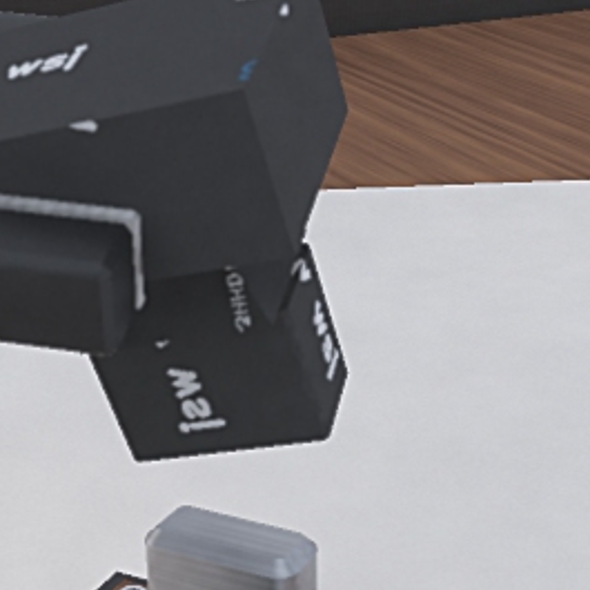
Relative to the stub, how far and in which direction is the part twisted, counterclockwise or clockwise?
It's twisted 13° counterclockwise.

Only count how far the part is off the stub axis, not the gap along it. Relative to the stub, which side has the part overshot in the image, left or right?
Right

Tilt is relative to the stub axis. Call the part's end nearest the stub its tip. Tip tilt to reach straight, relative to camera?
8° toward the camera.

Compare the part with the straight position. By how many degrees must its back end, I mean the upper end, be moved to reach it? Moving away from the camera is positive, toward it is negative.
+8°

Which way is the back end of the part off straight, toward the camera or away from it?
Toward the camera, by 8°.

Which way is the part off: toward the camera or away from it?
Away from the camera, 5.2 mm.

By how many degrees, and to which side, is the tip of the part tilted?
17° to the right

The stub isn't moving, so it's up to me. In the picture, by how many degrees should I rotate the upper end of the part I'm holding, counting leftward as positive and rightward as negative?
-17°

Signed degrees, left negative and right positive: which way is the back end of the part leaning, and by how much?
-17°
